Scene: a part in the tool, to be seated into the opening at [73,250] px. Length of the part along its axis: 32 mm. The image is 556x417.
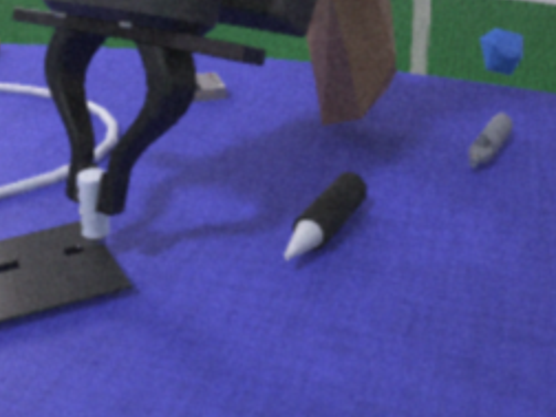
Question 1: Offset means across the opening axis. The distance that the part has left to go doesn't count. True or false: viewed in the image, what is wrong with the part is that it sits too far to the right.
True
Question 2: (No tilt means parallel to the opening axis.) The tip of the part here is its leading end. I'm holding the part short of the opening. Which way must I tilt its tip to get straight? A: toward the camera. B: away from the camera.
A
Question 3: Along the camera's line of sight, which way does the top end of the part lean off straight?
Toward the camera
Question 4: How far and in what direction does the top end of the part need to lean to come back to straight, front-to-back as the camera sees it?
7° away from the camera
